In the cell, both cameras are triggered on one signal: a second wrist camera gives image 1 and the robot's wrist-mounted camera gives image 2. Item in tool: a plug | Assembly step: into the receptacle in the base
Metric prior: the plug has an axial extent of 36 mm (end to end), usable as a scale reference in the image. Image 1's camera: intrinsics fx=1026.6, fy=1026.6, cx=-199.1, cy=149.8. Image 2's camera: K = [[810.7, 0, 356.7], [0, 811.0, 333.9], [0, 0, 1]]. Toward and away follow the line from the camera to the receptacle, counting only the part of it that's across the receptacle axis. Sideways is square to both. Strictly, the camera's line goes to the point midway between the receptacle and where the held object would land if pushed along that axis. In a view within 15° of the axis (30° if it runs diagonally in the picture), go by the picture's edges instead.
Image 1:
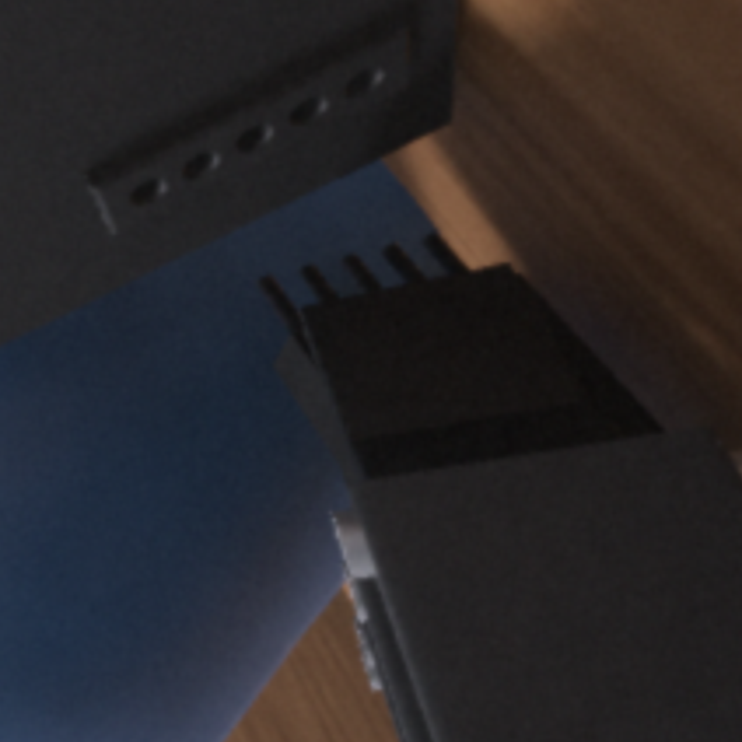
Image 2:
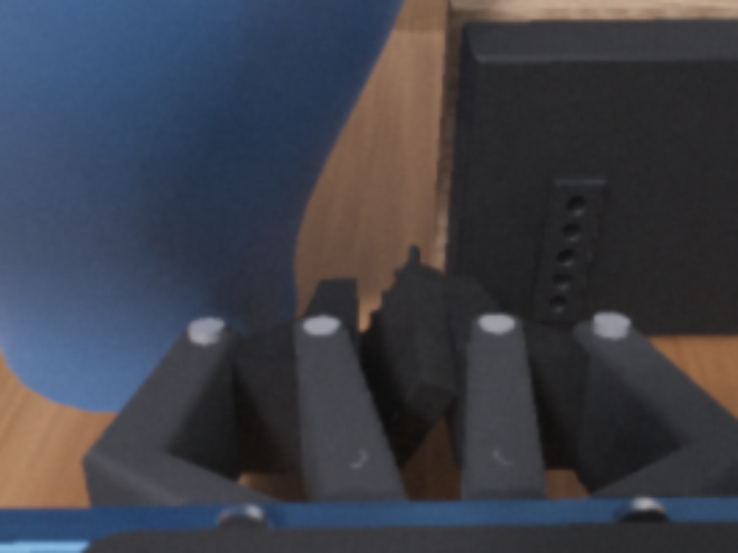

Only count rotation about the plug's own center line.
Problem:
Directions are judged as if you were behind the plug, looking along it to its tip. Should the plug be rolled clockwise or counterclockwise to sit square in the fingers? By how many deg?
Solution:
25° counterclockwise
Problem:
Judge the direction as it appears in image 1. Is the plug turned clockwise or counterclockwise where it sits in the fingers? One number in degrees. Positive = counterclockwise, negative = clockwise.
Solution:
-25
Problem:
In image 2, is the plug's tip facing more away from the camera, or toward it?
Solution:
away
